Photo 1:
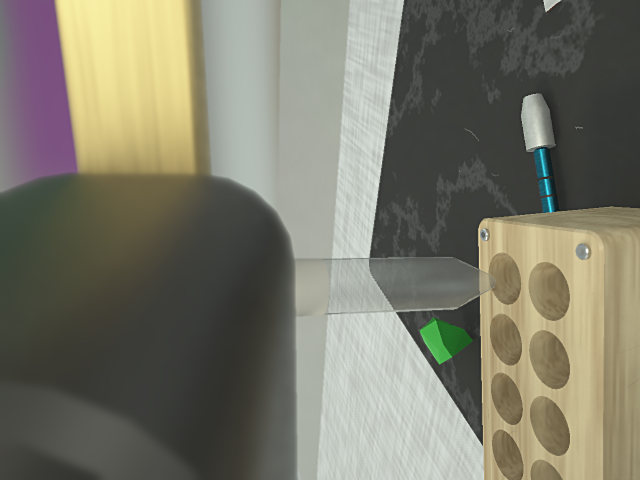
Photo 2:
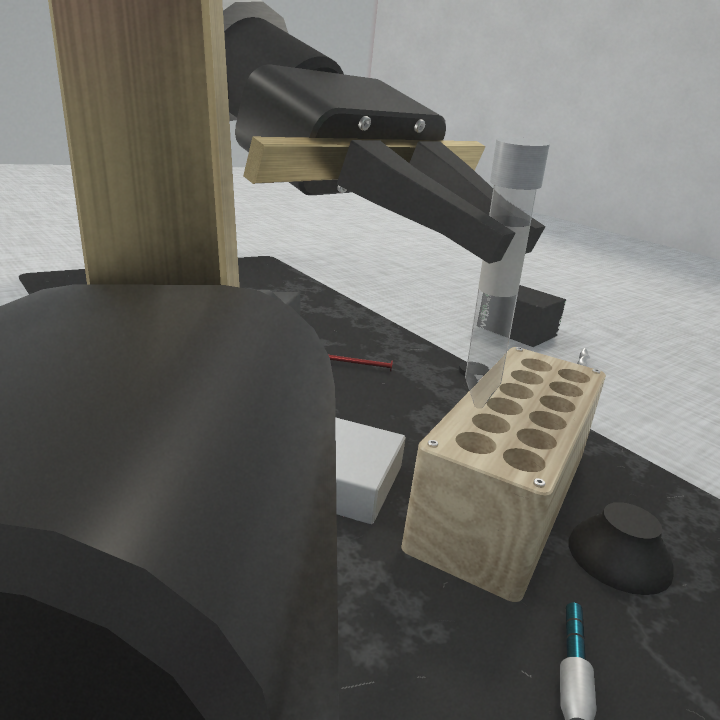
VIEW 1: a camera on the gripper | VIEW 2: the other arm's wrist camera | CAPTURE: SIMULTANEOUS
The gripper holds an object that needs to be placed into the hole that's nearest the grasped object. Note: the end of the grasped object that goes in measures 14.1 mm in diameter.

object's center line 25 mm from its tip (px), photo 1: [410, 284]
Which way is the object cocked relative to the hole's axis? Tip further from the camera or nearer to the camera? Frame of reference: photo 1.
further
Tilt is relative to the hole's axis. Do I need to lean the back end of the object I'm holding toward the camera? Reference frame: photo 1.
No.
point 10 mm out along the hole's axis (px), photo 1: [518, 295]
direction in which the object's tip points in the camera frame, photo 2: [-0.05, 0.88, 0.47]
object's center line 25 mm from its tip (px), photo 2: [487, 350]
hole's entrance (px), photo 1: [548, 291]
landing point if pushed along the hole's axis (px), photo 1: [549, 274]
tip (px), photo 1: [491, 281]
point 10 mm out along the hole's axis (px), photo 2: [480, 421]
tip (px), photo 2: [478, 406]
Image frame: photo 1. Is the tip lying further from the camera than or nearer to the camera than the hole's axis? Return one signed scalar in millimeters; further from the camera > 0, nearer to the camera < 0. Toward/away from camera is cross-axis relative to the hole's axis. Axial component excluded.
-2.2
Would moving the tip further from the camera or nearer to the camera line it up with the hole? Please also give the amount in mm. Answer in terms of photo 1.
2.2 mm further
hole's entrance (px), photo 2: [476, 442]
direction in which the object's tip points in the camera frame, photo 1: [0.95, 0.00, 0.30]
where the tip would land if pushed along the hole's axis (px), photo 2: [470, 447]
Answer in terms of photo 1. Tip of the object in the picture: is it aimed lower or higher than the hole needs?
lower
